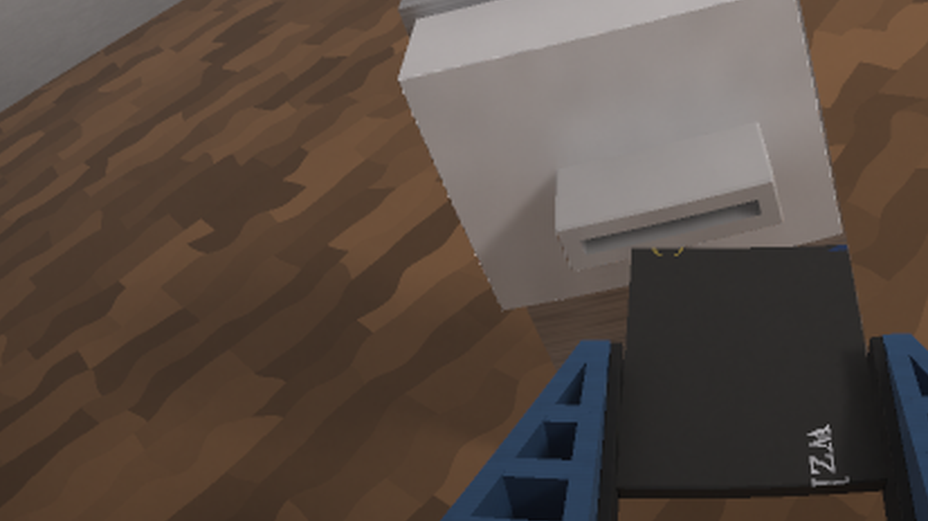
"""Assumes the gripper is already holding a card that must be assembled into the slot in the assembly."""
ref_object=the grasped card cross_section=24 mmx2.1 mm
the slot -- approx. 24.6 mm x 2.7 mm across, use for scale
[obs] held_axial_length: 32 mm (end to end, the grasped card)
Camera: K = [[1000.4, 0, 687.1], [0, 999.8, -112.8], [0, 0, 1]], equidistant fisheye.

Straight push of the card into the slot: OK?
No. Tilt the card's back end 6° right and 2° closer to the camera, pivoting on its leading end. Twist it 12° counterclockwise, as seen from its back end. Shift the card 8 mm left and 11 mm farther from the camera. Then push it straight in.

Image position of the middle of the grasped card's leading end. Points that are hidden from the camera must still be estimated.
(739, 253)

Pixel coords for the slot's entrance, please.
(670, 228)

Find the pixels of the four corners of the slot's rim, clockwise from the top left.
(579, 240), (758, 199), (761, 214), (585, 255)

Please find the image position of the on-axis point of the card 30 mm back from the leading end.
(751, 475)

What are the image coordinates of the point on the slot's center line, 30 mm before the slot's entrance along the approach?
(692, 395)

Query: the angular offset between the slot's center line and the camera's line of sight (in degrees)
40°

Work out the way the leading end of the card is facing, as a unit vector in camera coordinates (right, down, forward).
[0.00, -0.40, 0.92]

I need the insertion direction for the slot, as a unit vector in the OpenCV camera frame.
[-0.09, -0.35, 0.93]

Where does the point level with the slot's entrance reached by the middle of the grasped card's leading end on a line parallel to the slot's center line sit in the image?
(718, 152)
